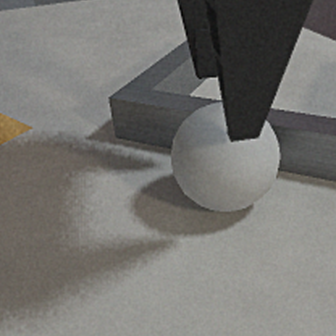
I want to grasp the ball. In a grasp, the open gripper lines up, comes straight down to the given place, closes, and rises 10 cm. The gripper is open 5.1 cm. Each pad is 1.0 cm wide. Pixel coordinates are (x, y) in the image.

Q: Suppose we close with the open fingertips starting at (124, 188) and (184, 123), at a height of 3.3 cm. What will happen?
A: A finger hits the ball on the way in.
